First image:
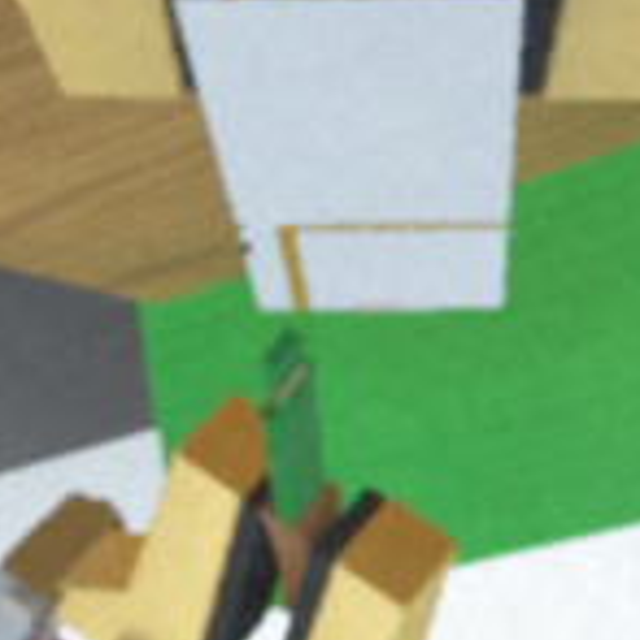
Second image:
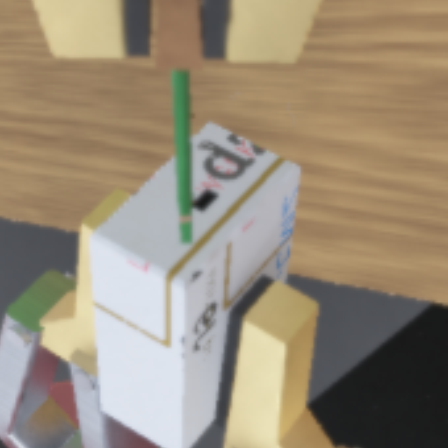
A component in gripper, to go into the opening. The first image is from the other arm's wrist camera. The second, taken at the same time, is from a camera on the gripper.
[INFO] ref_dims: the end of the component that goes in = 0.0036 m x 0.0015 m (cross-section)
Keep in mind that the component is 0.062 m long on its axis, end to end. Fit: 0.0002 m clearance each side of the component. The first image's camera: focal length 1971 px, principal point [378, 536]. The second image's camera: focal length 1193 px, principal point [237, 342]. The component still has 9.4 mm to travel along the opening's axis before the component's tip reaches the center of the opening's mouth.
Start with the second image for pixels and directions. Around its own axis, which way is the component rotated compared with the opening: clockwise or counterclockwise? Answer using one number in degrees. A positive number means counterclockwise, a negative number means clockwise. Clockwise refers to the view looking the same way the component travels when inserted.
35
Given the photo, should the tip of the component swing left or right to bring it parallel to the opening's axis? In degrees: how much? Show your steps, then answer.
Tip at [186, 234]
30 mm back along its center line: [180, 62]
If it were straight, that would be at [190, 43]
The difference has a component of 9.9 px left
At about 9.42 px/mm, that's 9.9 / 9.42 = 1.1 mm
Its back end leans asin(1.1 / 30) = 2° that way, so its tip points right
Final answer: Left, 2 degrees
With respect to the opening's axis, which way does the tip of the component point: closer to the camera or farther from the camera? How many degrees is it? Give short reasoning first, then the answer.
Tip at [186, 234]
30 mm back along its center line: [180, 62]
If it were straight, that would be at [190, 43]
The difference has a component of 18.3 px closer to the camera
At about 6.08 px/mm, that's 18.3 / 6.08 = 3.0 mm
Its back end leans asin(3.0 / 30) = 6° that way, so its tip points farther from the camera
Final answer: Farther, 6 degrees
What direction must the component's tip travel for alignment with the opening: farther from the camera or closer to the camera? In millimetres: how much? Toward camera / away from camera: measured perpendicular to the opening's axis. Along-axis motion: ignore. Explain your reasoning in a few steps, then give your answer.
The second image: tip at [186, 234], opening at [204, 200]
The first image: tip at [281, 347], opening at [367, 111]
Let g be the gap along the axis, d the offset away from the second image's camera, and s the offset to the right in the second image
s ≈ -2.3 mm
In the second image it looks -4.4 mm out along the axis: 0.7 g + 0.72 d + 0.01 s = -4.4
In the first image it looks 16.1 mm out along the axis: 0.43 g - 0.7 d - 0.57 s = 16.1
Solving: g = 9.5 mm, d = -15.3 mm
Final answer: Farther, 15.3 mm
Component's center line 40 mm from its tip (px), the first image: [305, 530]
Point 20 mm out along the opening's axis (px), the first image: [377, 223]
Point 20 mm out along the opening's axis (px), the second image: [209, 90]
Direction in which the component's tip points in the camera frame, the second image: [-0.01, 0.53, 0.85]
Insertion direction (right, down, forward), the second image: [-0.05, 0.61, 0.79]
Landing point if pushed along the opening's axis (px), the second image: [185, 282]
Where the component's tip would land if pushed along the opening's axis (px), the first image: [269, 302]
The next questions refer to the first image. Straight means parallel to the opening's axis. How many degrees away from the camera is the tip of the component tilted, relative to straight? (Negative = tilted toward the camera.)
6°
